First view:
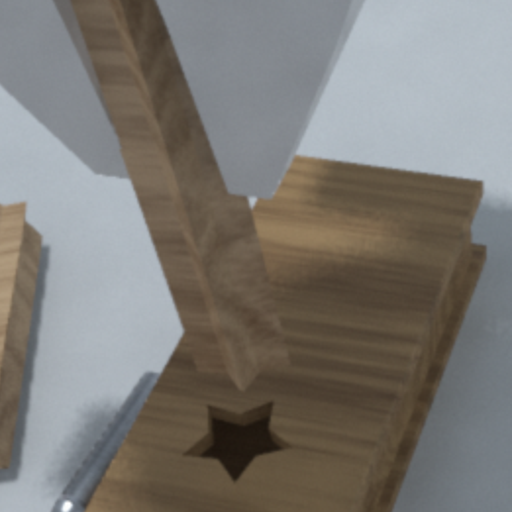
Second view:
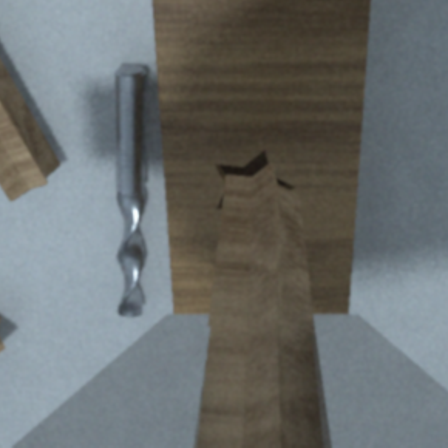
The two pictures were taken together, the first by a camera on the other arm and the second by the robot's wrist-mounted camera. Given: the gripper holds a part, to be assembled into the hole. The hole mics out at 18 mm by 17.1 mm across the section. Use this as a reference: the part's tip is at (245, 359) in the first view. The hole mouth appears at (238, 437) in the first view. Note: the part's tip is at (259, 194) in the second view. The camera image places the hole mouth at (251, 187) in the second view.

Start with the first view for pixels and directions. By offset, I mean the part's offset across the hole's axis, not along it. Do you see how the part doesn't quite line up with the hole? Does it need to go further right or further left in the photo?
It needs to go further left.
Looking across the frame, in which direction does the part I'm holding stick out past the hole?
To the right.
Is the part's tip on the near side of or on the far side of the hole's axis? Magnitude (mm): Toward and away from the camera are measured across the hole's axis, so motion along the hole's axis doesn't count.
far side, 4.0 mm
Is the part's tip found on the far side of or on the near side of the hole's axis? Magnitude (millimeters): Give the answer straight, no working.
far side, 4.0 mm
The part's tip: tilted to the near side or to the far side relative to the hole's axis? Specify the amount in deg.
near side, 0.2°
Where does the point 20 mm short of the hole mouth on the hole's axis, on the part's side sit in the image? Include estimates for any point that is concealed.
(208, 349)
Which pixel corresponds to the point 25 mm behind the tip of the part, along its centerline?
(206, 229)
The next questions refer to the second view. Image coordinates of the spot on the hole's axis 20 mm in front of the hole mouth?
(248, 246)
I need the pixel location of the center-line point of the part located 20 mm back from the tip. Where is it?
(258, 264)
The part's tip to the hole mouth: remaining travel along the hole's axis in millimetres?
12.3 mm
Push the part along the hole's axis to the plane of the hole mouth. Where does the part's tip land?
(259, 162)
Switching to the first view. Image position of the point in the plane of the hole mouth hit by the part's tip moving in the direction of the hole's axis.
(261, 412)
